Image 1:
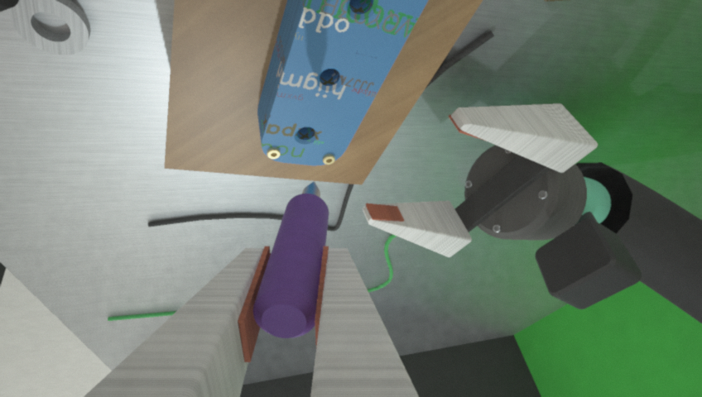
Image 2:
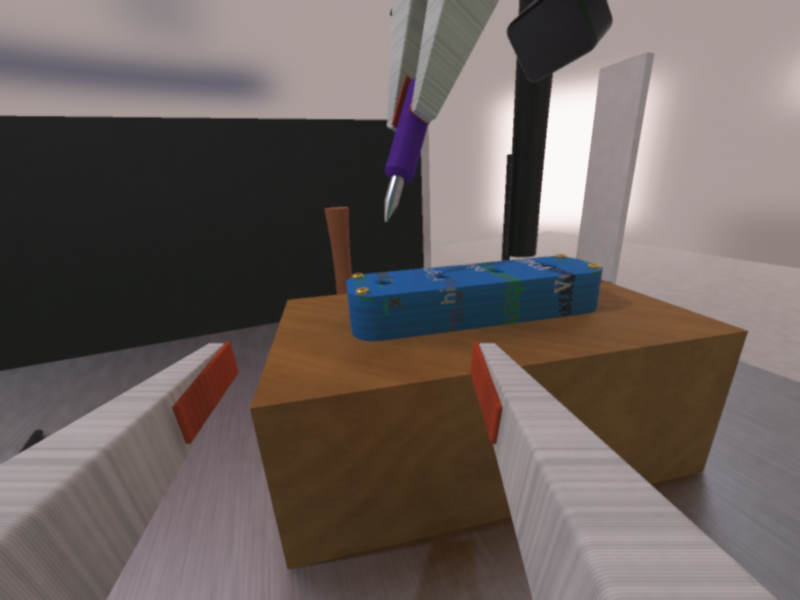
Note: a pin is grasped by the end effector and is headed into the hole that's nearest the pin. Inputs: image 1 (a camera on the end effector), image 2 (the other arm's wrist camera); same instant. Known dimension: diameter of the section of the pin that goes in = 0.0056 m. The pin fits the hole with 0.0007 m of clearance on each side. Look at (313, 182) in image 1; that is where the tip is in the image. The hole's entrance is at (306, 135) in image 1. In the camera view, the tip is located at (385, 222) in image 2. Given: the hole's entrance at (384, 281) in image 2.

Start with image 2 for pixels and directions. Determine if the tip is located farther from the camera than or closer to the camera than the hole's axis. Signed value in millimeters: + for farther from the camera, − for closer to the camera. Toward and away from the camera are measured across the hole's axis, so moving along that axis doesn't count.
2
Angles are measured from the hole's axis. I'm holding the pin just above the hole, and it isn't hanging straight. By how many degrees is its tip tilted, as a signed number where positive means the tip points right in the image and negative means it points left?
-19°
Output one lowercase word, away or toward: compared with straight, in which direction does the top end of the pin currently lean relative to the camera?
away
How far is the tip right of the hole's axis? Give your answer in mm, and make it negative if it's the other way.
2
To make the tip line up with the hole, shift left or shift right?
Left
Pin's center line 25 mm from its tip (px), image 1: (305, 219)
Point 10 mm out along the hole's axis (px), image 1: (310, 155)
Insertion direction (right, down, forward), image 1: [-0.22, -0.81, 0.55]
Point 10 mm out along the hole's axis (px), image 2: (383, 258)
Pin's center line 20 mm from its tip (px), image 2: (398, 176)
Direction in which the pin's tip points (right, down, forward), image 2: [-0.26, 0.96, -0.12]
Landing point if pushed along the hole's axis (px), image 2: (389, 279)
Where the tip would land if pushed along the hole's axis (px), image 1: (302, 130)
